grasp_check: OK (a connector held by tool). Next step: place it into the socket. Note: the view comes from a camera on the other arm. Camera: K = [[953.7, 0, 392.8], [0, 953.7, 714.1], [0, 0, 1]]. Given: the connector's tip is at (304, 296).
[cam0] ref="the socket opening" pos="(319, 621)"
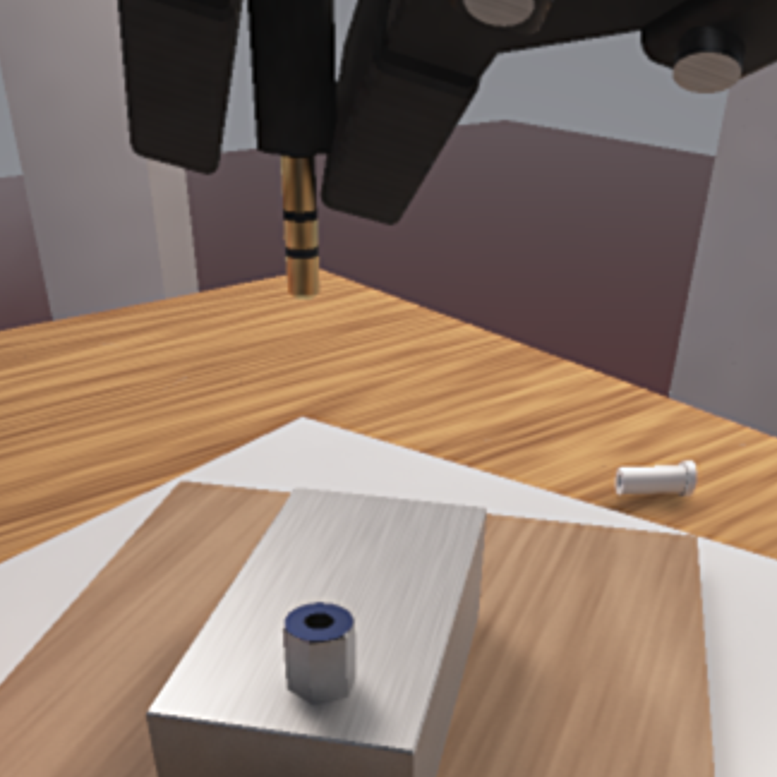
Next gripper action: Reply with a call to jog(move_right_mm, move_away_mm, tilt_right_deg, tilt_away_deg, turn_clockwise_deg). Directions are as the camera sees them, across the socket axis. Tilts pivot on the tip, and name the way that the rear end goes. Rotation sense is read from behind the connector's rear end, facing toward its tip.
jog(0.0, 0.2, 0, 0, 0)
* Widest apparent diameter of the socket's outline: 31 px
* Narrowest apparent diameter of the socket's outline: 17 px
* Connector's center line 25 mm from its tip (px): (291, 12)
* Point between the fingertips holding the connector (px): (281, 106)
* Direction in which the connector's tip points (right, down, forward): [-0.01, 0.78, 0.63]
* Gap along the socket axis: 42.3 mm
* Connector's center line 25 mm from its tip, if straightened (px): (290, 12)
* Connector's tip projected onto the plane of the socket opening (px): (318, 622)
